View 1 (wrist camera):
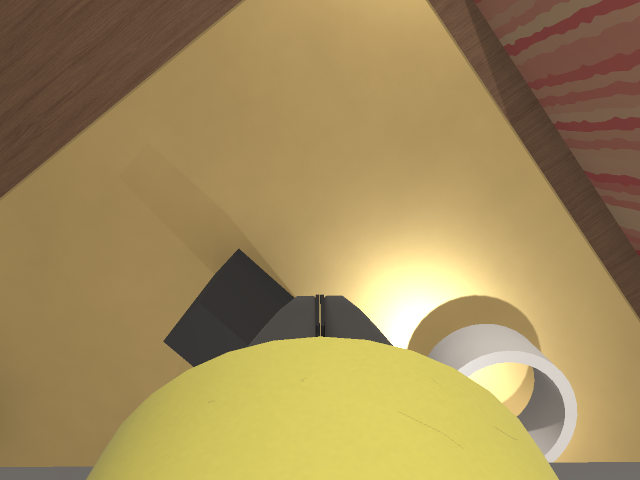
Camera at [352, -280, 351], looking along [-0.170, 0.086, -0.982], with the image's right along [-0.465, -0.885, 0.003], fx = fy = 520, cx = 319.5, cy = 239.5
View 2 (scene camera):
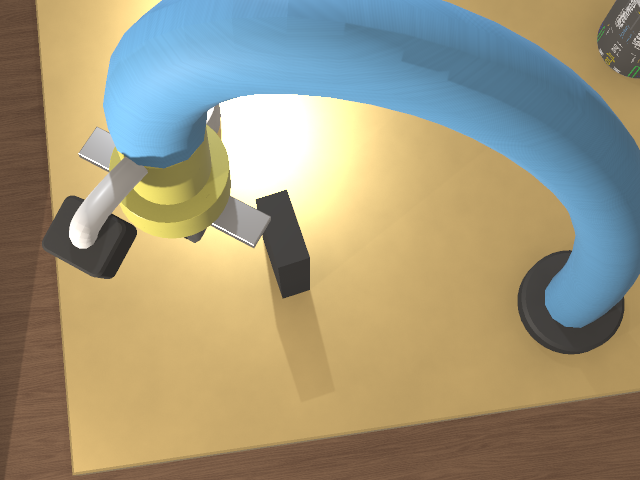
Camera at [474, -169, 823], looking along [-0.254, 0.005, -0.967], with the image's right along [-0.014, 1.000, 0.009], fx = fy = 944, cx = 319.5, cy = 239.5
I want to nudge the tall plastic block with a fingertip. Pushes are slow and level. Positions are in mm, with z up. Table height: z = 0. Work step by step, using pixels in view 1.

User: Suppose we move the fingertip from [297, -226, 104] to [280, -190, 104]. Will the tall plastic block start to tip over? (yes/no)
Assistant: Center of mass: [245, 318]
Path: [273, 292] to [227, 353]
The push is 104 mm up, and the edge of the base is 13 mm past the center of mass.
Tipping takes table friction over about 0.1, and most tables have more.
Answer: yes
